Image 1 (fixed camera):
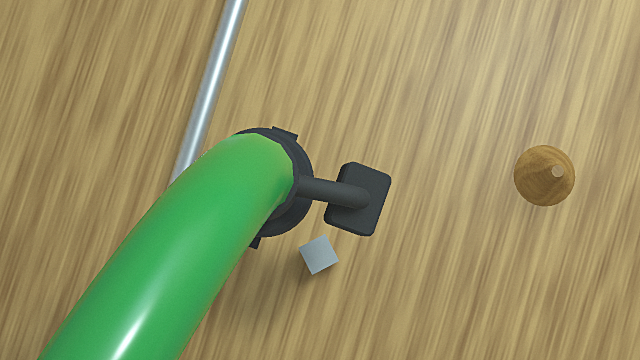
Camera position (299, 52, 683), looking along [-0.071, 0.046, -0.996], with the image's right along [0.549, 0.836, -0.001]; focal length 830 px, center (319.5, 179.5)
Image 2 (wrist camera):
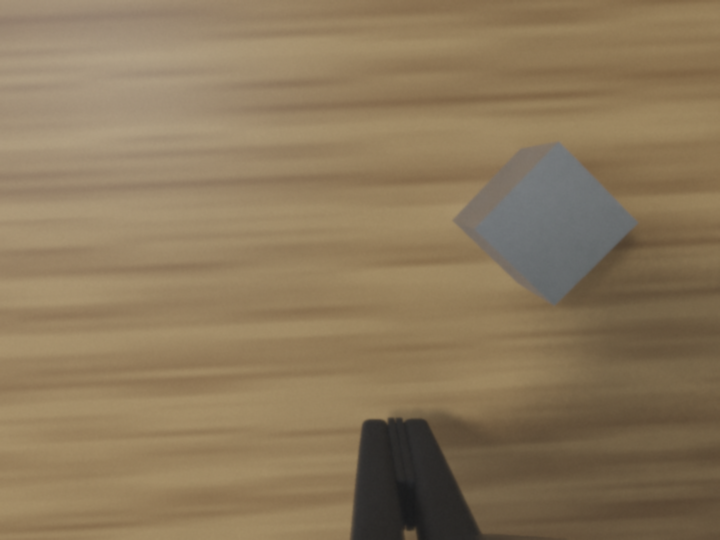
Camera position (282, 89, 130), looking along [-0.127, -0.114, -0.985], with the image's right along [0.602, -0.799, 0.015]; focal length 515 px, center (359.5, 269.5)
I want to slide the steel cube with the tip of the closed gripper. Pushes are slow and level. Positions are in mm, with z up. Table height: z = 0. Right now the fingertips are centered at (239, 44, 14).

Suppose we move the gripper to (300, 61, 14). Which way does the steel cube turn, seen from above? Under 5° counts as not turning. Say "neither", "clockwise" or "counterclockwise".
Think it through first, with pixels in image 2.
The push goes from (394, 438) to (500, 194).
In image 2, it goes mostly up.
The center of mass is at (535, 221). Projected to the push's height, it's at (539, 222).
The push's line passes left of the center of mass.
Pushing up, left of the center of mass, turns it clockwise.
Answer: clockwise

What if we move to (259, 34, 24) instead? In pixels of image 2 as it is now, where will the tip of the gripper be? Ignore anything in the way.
(488, 417)
